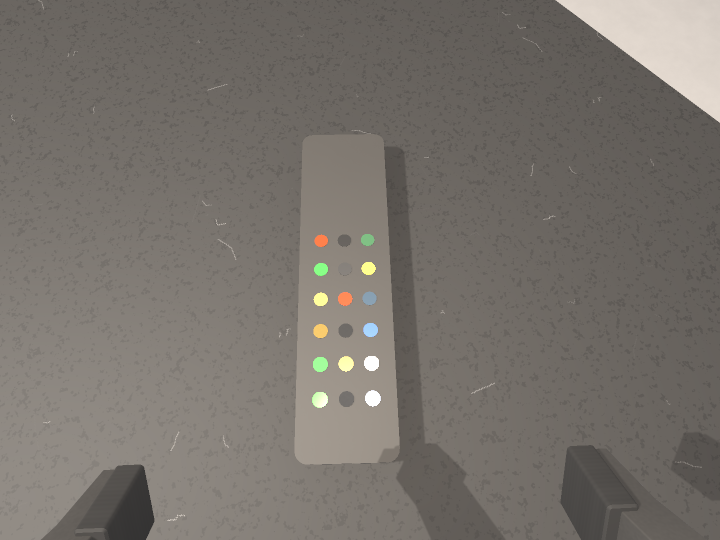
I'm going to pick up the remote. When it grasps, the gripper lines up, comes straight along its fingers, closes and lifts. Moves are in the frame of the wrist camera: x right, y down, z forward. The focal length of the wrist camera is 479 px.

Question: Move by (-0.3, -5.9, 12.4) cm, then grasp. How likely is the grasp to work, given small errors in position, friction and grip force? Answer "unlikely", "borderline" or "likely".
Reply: borderline

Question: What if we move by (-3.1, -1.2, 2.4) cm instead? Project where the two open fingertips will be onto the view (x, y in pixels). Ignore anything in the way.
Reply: (82, 415) and (426, 401)

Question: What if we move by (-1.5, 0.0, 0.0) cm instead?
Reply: (89, 493) and (503, 474)
